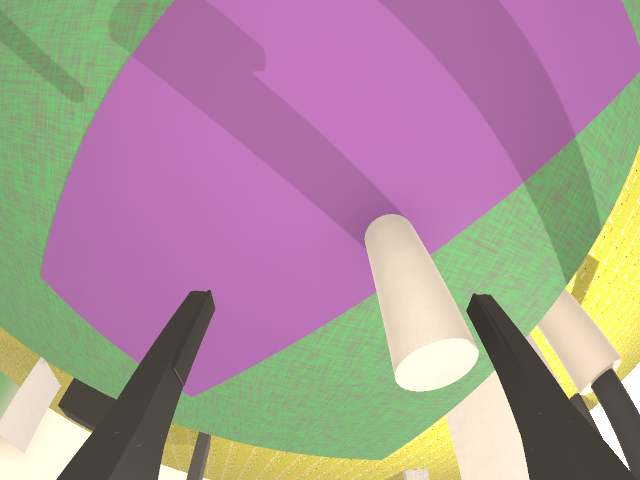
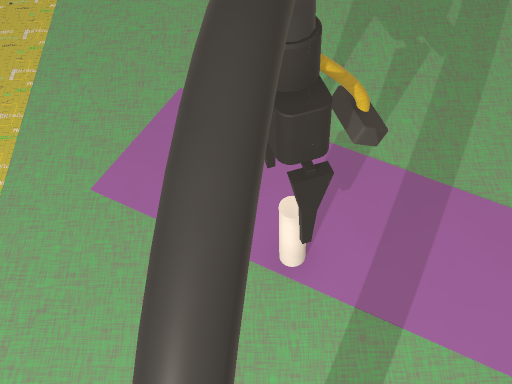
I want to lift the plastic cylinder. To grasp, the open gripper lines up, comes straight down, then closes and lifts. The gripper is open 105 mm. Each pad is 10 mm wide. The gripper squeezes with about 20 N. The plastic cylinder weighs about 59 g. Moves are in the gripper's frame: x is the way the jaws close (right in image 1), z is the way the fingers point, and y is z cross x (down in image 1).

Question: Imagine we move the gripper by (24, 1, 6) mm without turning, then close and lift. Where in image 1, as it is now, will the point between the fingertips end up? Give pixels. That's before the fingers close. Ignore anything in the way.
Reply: (402, 296)

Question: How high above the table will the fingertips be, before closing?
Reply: 58 mm

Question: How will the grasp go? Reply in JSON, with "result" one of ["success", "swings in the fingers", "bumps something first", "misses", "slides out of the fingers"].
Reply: {"result": "success"}

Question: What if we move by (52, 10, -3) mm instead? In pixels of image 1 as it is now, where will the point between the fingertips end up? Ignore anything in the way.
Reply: (462, 323)

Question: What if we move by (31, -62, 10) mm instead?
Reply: (445, 140)

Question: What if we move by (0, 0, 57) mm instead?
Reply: (339, 235)
